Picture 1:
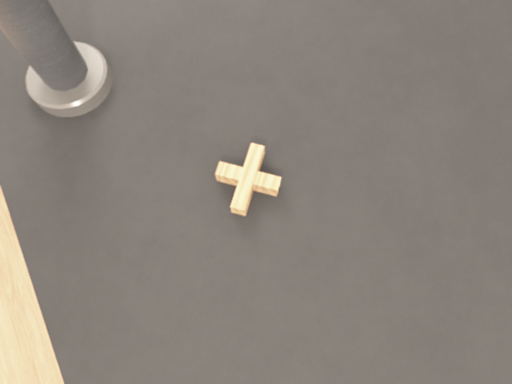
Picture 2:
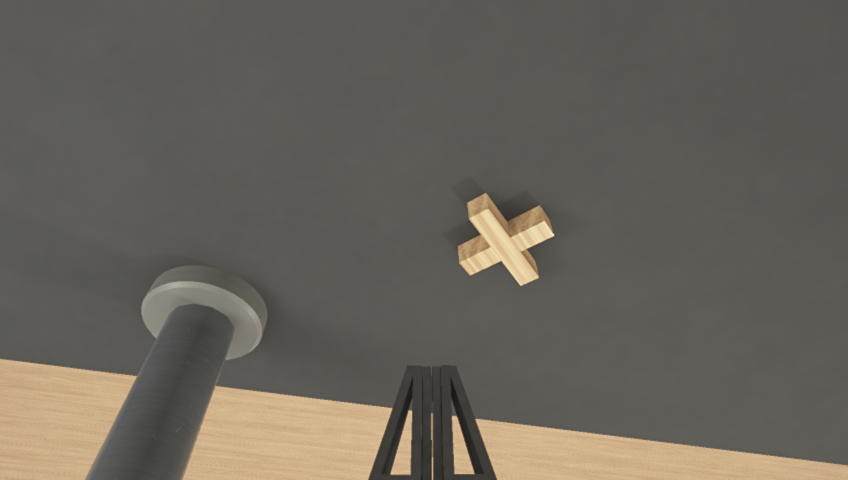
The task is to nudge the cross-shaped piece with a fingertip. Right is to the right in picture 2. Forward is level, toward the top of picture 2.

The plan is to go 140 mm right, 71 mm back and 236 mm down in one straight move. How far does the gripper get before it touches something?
About 245 mm
